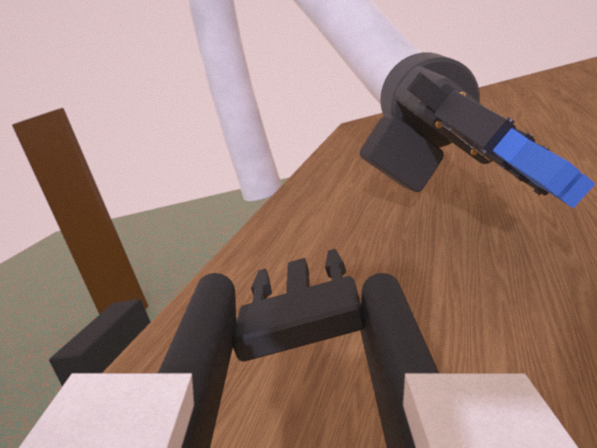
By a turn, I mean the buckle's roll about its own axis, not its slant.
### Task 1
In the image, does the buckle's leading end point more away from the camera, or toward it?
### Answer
away
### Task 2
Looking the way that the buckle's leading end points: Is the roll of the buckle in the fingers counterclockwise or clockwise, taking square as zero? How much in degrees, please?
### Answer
counterclockwise, 17 deg
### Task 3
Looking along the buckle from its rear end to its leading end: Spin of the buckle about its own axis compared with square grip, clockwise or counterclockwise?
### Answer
counterclockwise
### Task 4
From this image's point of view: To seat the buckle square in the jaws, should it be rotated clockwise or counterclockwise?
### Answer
clockwise
